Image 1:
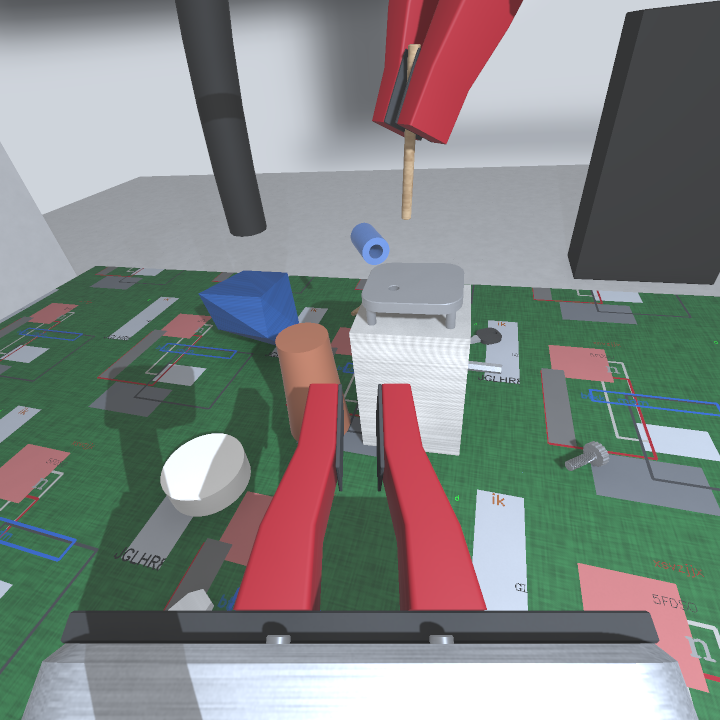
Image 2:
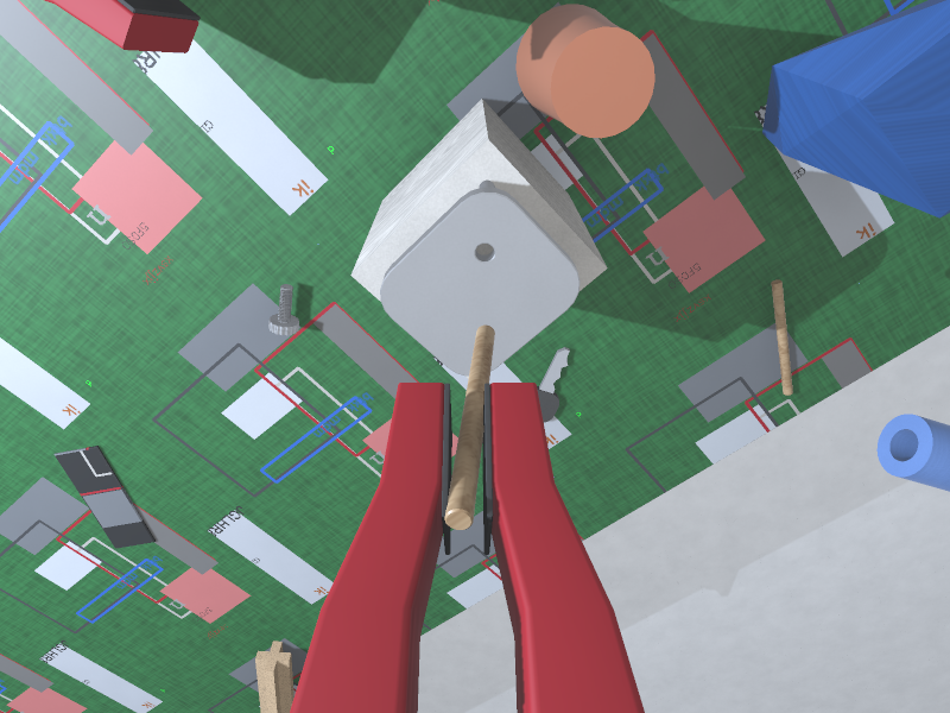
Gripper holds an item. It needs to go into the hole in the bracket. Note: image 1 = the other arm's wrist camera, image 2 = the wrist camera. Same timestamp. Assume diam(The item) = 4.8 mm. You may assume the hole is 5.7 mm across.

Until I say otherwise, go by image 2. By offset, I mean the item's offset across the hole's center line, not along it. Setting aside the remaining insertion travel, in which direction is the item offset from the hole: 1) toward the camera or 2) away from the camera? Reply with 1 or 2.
2

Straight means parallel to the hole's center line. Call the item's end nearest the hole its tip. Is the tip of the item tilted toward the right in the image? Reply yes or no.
yes

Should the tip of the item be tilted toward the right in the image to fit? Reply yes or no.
no

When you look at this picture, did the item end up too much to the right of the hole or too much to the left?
left

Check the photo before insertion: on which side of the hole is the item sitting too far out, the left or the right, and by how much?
The left, 1.1 mm
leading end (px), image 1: (406, 218)
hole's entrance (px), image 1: (393, 287)
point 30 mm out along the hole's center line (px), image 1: (391, 232)
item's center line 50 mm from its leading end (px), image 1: (412, 96)
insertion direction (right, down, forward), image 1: [0.09, 0.79, 0.61]
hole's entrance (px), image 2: (484, 252)
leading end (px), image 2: (485, 332)
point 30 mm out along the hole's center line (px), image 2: (487, 293)
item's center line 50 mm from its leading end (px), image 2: (468, 456)
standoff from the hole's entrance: 35.0 mm
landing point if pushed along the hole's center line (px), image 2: (482, 280)
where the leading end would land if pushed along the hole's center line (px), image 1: (407, 283)

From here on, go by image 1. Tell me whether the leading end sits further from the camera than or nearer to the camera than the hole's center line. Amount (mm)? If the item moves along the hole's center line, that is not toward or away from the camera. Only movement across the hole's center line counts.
further, 4.8 mm
